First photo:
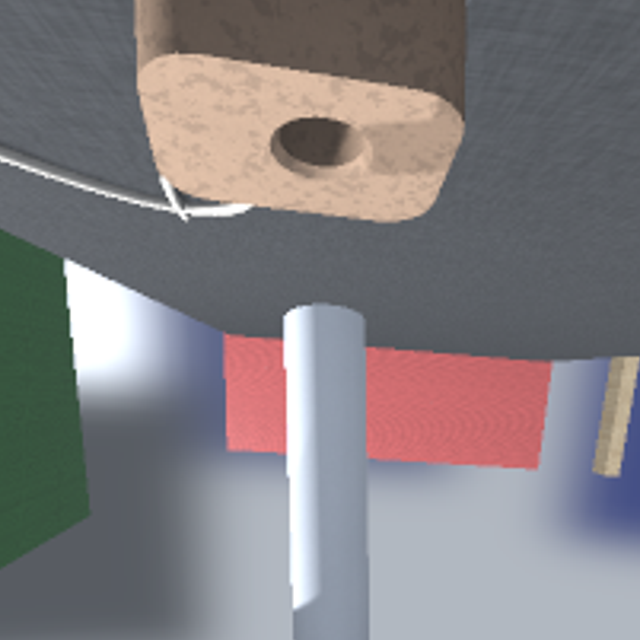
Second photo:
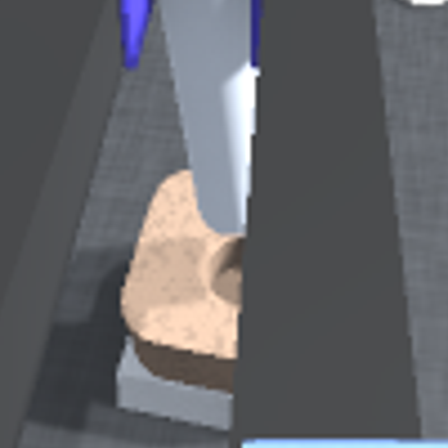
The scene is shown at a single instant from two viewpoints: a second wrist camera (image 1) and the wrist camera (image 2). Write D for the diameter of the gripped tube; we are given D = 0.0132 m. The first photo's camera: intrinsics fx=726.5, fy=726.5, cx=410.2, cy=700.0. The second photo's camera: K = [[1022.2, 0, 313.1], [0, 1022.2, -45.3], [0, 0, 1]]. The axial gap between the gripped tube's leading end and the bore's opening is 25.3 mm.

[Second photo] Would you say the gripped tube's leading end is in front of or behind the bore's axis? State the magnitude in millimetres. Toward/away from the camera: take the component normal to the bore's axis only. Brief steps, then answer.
The second photo: tip at [235, 200], bore at [242, 267]
The first photo: tip at [324, 320], bore at [321, 151]
Let g be the gap along the axis, d the offset away from the second photo's camera, and s the offset to the right in the second photo
s ≈ -0.3 mm
In the second photo it looks 11.1 mm out along the axis: 0.41 g + 0.91 d = 11.1
In the first photo it looks 22.4 mm out along the axis: 0.87 g + 0.48 d + 0.11 s = 22.4
Solving: g = 25.4 mm, d = 0.8 mm
So: 0.8 mm behind
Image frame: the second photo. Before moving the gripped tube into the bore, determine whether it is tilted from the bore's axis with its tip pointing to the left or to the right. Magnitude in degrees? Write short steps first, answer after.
Tip at [235, 200]
50 mm back along its center line: [213, 22]
If it were straight, that would be at [221, 23]
The difference has a component of 8.7 px to the left
At about 7.42 px/mm, that's 8.7 / 7.42 = 1.2 mm
Its tail end leans asin(1.2 / 50) = 1° that way, so its tip points to the right
So: 1 degree right
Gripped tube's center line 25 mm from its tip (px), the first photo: [328, 477]
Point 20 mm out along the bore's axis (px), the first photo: [321, 284]
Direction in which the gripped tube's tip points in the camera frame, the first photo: [-0.01, -0.99, -0.13]
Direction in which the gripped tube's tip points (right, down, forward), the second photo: [0.00, 0.66, 0.75]
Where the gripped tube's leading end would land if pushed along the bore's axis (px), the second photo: [240, 264]
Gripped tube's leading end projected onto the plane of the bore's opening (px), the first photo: [324, 153]
